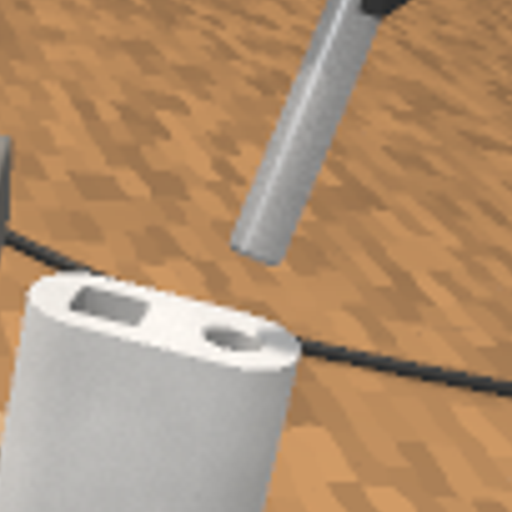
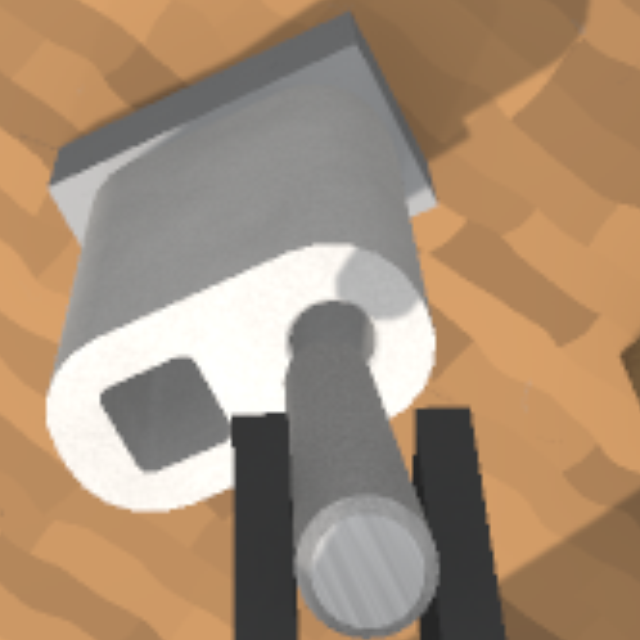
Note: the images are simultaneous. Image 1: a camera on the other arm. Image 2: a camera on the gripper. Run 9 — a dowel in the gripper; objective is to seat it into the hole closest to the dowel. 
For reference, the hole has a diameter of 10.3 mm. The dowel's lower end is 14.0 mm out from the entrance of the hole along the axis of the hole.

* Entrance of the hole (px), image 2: [333, 342]
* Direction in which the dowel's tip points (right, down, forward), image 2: [0.04, 0.02, 1.00]
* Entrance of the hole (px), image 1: [233, 337]
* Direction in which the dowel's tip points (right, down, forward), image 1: [-0.38, 0.93, 0.03]
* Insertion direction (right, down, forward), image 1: [-0.20, 0.93, 0.31]
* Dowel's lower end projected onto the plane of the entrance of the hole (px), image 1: [236, 332]
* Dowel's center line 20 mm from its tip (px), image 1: [296, 150]
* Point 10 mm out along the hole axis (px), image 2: [337, 384]

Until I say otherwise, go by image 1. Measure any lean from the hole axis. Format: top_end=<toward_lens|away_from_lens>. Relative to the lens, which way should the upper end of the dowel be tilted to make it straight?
top_end=toward_lens

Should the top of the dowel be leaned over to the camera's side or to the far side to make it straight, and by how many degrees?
To the camera's side, 17 degrees.
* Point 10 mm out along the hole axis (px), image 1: [245, 284]
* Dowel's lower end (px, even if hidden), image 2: [328, 383]
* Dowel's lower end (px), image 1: [252, 258]

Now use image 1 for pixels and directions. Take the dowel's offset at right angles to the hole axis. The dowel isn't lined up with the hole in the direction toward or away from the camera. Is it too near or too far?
Too far

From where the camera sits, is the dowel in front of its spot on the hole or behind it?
behind

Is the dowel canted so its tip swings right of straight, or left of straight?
Left

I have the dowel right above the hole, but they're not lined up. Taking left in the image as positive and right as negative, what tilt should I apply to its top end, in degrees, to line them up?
10°
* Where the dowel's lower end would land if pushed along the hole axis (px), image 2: [323, 324]
